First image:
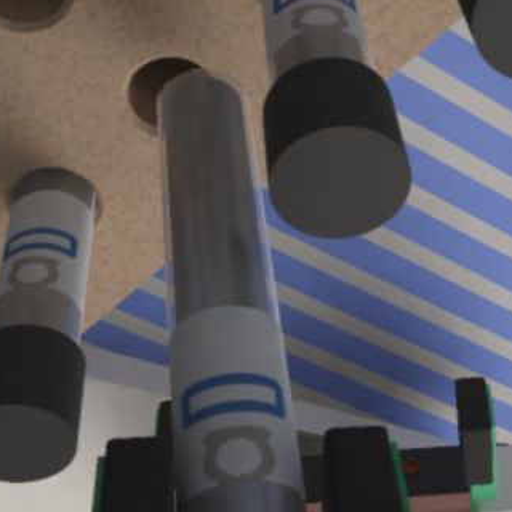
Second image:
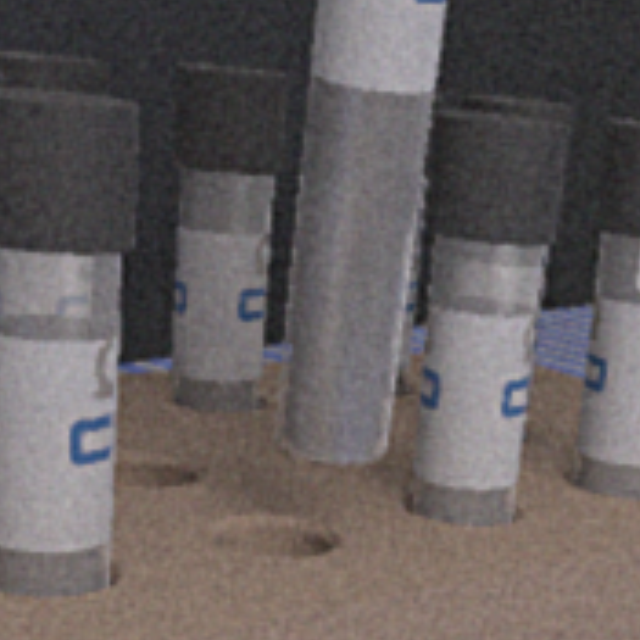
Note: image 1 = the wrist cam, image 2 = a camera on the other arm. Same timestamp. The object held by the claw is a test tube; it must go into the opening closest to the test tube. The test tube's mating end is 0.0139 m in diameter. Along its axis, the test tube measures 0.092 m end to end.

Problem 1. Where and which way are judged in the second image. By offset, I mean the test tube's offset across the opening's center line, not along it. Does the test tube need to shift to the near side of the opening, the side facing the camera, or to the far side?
near
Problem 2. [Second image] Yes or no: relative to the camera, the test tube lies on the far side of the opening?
Yes
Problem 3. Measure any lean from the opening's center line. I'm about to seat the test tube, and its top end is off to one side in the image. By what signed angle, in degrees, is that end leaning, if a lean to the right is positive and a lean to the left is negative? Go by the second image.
2.0°
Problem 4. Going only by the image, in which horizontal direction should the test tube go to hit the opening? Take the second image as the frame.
Leftward
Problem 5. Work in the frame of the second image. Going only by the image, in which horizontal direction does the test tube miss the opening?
Rightward
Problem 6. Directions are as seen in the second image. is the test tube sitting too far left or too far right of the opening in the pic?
too far right
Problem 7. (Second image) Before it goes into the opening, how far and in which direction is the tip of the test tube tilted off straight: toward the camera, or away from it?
7.1° away from the camera
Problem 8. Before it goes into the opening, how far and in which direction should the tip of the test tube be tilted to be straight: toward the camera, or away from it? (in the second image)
7.1° toward the camera
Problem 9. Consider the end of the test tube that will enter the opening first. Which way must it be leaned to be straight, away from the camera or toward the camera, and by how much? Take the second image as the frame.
Toward the camera, 7.1°
